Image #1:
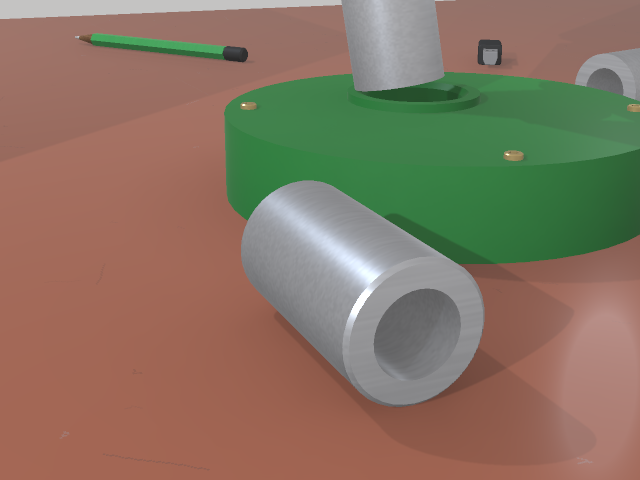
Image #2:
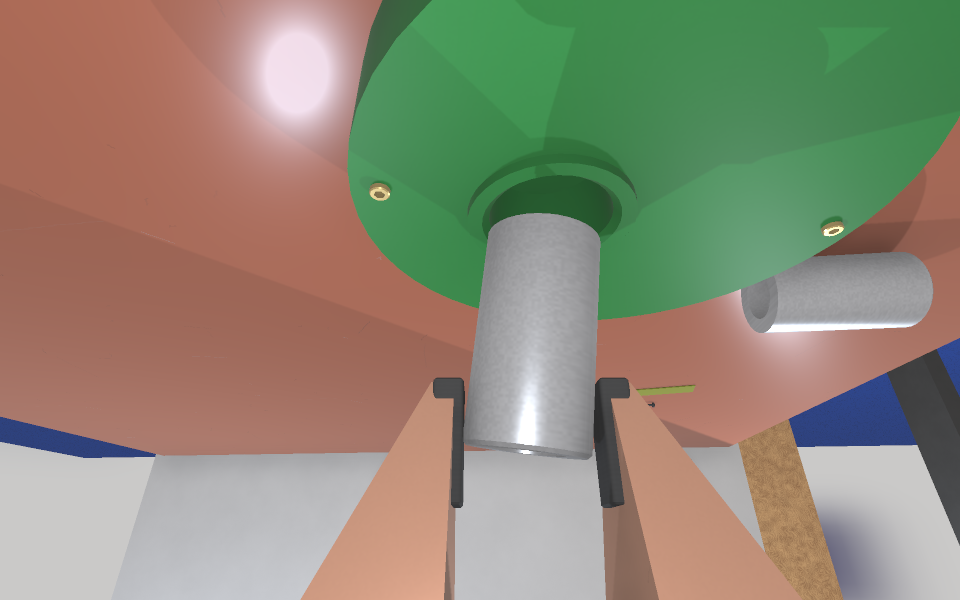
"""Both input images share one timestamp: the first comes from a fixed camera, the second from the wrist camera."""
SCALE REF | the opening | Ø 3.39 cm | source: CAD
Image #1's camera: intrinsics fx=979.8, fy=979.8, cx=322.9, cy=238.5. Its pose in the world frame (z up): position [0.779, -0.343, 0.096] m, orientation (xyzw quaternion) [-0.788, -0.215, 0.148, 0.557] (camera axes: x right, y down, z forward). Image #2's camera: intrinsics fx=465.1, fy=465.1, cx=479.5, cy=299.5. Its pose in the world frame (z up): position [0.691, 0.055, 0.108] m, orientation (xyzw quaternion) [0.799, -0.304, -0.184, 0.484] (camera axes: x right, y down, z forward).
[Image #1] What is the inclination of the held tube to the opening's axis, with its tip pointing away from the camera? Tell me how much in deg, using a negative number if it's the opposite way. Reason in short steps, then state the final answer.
If it were straight, the held tube would be seen about 80° from end-on
It's seen about 83° from end-on
Its back end leans 83 - 80 = 3° further from the camera, so its tip points nearer to the camera
So: -3
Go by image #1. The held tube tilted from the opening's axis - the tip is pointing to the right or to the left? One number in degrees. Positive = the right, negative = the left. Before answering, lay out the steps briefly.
Tip at (399, 82)
20 mm back along its center line: (391, 23)
If it were straight, that would be at (401, 23)
The difference has a component of 10.2 px to the left
At about 2.95 px/mm, that's 10.2 / 2.95 = 3.5 mm
Its back end leans asin(3.5 / 20) = 10° that way, so its tip points to the right
So: 10
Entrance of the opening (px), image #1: (413, 90)
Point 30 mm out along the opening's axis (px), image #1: (416, 2)
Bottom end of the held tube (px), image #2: (543, 242)
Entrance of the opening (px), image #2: (550, 223)
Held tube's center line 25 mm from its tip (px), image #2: (536, 326)
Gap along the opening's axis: 3.0 mm
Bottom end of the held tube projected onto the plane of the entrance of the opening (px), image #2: (542, 233)
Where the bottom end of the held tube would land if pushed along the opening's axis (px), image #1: (399, 90)
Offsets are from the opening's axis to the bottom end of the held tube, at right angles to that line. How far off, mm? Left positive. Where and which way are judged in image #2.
2.5 mm
